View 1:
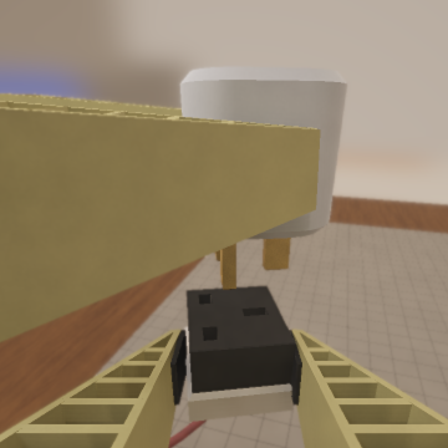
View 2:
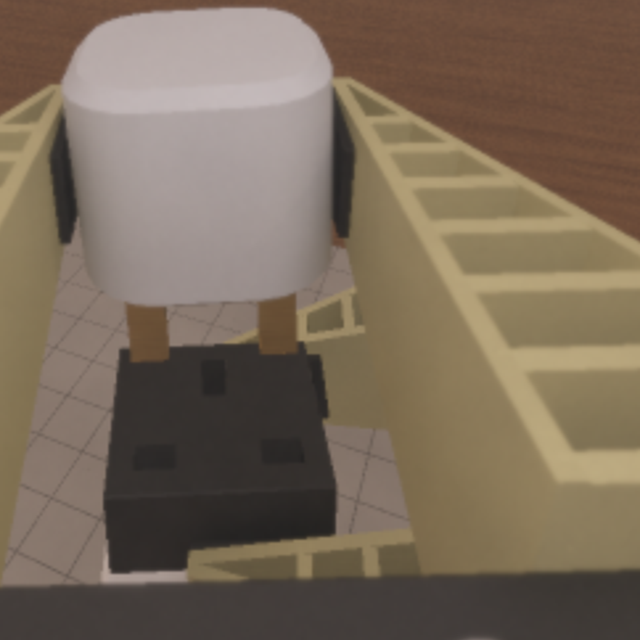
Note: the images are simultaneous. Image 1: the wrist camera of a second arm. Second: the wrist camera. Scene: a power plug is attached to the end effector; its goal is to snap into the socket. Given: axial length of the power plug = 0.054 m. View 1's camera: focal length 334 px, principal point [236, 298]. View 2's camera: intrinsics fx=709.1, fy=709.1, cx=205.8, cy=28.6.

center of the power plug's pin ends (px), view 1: [253, 269]
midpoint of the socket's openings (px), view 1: [234, 312]
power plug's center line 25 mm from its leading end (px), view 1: [255, 191]
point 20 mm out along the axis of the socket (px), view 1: [235, 261]
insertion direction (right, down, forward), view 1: [-0.02, 0.86, 0.51]
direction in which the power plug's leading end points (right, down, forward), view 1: [0.00, 0.88, 0.48]
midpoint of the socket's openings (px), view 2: [215, 408]
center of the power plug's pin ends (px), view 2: [213, 312]
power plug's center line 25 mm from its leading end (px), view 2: [205, 195]
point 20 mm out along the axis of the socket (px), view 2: [214, 320]
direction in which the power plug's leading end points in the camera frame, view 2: [0.05, 0.94, 0.33]
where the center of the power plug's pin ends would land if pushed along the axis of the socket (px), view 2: [214, 383]
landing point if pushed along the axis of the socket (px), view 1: [250, 311]
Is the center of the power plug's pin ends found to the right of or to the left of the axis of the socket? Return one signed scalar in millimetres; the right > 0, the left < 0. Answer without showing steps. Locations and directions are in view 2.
-0.2
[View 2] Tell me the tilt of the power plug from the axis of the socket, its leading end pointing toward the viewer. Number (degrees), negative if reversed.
-1
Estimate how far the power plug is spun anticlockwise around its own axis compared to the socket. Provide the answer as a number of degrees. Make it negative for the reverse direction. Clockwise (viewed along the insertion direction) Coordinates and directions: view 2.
-1
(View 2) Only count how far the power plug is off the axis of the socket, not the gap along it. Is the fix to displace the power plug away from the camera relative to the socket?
No
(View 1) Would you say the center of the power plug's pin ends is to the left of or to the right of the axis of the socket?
right
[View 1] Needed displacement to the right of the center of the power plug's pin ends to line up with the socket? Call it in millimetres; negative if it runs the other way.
-5.8
